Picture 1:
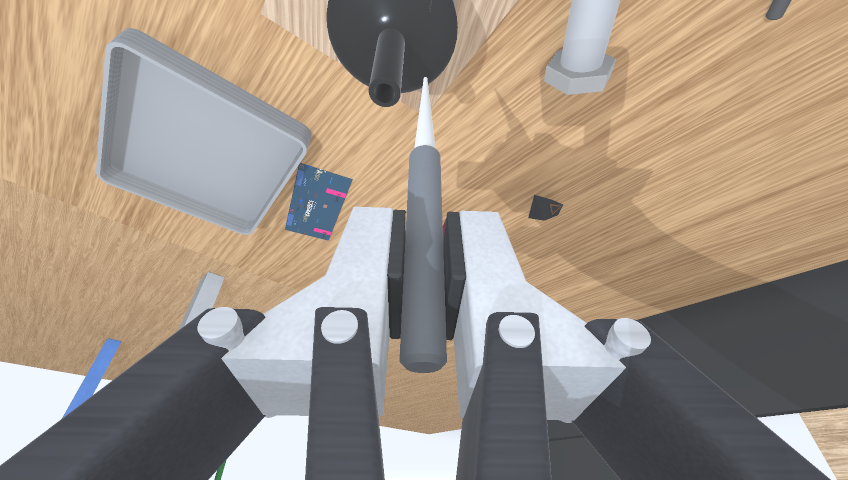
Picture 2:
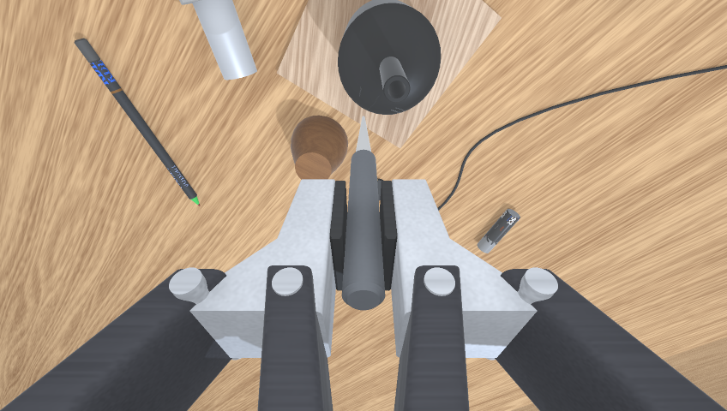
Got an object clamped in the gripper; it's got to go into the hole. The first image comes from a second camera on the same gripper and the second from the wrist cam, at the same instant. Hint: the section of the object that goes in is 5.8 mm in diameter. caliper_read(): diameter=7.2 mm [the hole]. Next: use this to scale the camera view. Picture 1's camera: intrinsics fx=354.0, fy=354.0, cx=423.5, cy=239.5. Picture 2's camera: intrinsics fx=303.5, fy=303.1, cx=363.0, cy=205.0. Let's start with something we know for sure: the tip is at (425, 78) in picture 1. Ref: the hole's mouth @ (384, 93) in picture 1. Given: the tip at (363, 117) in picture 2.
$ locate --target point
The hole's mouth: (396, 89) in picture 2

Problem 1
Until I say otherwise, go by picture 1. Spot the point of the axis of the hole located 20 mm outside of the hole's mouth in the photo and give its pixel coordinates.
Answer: (379, 128)
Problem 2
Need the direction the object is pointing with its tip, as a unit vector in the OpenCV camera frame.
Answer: [0.01, -0.80, 0.60]
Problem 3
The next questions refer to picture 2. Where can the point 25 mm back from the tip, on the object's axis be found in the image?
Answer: (363, 143)
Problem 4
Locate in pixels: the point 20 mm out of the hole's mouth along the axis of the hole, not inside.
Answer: (401, 105)
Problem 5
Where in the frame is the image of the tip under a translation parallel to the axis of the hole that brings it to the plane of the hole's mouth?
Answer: (363, 112)
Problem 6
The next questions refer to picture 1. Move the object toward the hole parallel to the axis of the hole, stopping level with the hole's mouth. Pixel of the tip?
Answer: (425, 68)
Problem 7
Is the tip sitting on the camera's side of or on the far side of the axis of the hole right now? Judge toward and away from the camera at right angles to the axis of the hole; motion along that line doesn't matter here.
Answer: camera's side
